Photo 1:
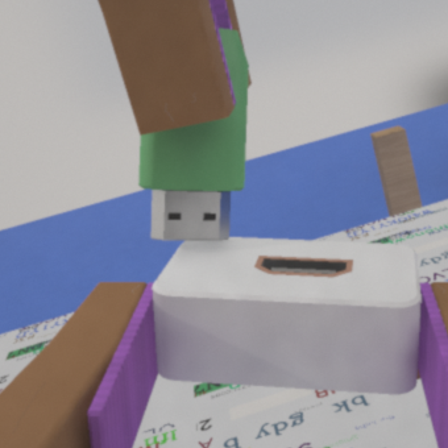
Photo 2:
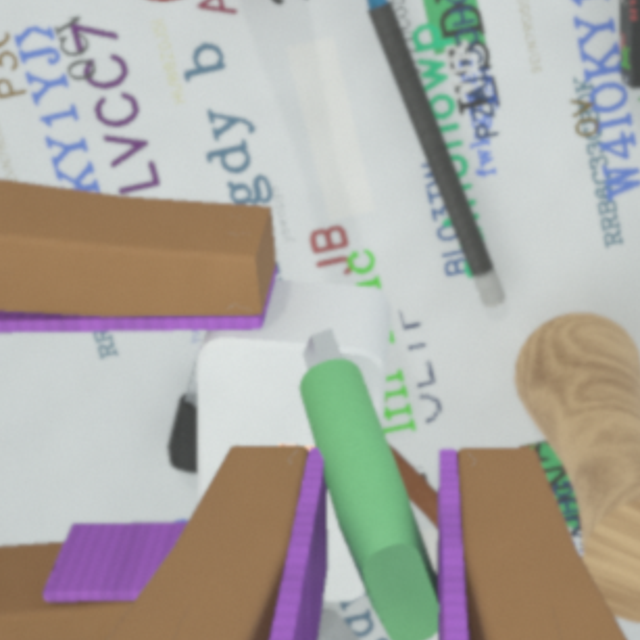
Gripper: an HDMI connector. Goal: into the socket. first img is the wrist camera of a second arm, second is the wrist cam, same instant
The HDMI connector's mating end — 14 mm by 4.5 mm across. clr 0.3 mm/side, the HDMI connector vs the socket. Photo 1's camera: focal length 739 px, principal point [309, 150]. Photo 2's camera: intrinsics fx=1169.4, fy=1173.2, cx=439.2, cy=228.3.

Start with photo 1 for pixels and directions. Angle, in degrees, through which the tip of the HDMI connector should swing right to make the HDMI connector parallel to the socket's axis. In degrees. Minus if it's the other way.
3
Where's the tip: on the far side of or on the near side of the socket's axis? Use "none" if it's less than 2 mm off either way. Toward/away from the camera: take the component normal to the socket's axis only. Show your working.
Photo 1: tip at [190, 239], socket at [303, 266]
Photo 2: tip at [330, 375], socket at [286, 493]
Let g be the gap along the axis, d the offset away from photo 1's camera, and s the offset to the right in photo 1
s ≈ -19.7 mm
In photo 1 it looks 5.0 mm out along the axis: 0.91 g + 0.42 d + 0.04 s = 5.0
In photo 2 it looks 2.8 mm across the axis (right is positive): 0.95 d + 0.31 s = 2.8
Solving: g = 2.0 mm, d = 9.4 mm
Answer: far side
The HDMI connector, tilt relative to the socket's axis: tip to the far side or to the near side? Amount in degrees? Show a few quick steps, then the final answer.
If it were straight, the HDMI connector would be seen about 68° from end-on
It's seen about 83° from end-on
Its tail end leans 83 - 68 = 15° to the far side, so its tip points to the near side
Answer: near side, 15°
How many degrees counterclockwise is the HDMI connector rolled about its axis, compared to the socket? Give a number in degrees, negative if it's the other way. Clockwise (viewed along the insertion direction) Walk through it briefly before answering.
Across its tip, its midline runs from [150, 238] to [228, 239]
Matched to the socket, that would run from [152, 237] to [228, 240]
So it's rolled about 19° counterclockwise
Answer: 19
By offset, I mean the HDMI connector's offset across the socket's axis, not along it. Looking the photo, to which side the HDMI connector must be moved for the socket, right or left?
Right
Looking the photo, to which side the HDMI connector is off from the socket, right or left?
Left
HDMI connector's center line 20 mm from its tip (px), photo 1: [194, 128]
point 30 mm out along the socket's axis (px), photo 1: [303, 95]
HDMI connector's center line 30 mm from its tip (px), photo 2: [385, 540]
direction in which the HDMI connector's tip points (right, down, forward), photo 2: [-0.27, -0.47, 0.84]
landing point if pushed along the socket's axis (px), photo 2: [331, 366]
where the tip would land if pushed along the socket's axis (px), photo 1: [190, 249]
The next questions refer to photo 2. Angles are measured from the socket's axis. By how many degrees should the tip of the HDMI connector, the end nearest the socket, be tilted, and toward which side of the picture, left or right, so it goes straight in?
16° to the right
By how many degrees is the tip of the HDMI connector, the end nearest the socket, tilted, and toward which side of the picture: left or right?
16° to the left
